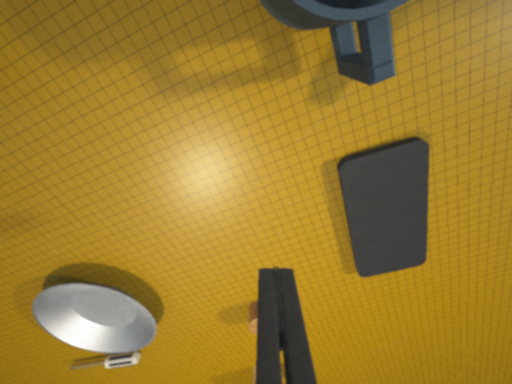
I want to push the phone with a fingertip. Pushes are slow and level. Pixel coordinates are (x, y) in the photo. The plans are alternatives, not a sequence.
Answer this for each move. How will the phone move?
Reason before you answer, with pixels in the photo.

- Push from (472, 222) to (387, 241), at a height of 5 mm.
Center of mass: (386, 217)
Looking along the push, its line passes 32 mm left of the center of mass.
Pushing on the left turns it clockwise.
Answer: It slides, and turns clockwise by about 25° (seen from above).

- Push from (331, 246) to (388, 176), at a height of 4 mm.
Center of mass: (386, 217)
Looking along the push, its line passes 28 mm left of the center of mass.
Pushing on the left turns it clockwise.
Answer: It slides, and turns clockwise by about 30° (seen from above).

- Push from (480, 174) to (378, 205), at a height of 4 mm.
Center of mass: (386, 217)
Looking along the push, its line passes 17 mm right of the center of mass.
Pushing on the right turns it counterclockwise.
Answer: It slides, and turns counterclockwise by about 25° (seen from above).

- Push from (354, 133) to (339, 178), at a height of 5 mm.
Center of mass: (386, 217)
Looking along the push, its line passes 58 mm right of the center of mass.
Pushing on the right turns it counterclockwise.
Answer: It slides, and turns counterclockwise by about 10° (seen from above).

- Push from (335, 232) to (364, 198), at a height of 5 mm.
Center of mass: (386, 217)
Looking along the push, its line passes 34 mm left of the center of mass.
Pushing on the left turns it clockwise.
Answer: It slides, and turns clockwise by about 20° (seen from above).
